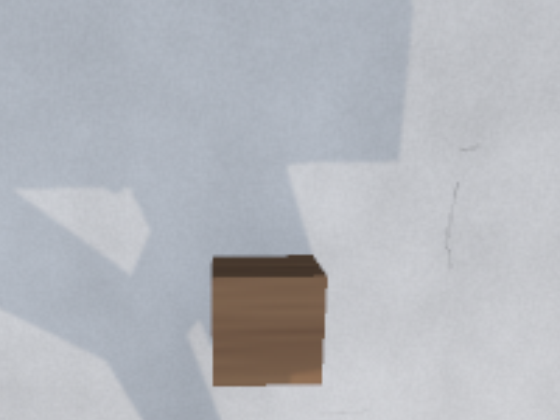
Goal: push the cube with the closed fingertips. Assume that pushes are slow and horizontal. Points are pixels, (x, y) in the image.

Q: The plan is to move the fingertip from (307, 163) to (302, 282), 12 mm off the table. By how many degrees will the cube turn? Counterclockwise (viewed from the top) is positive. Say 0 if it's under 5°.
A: -19
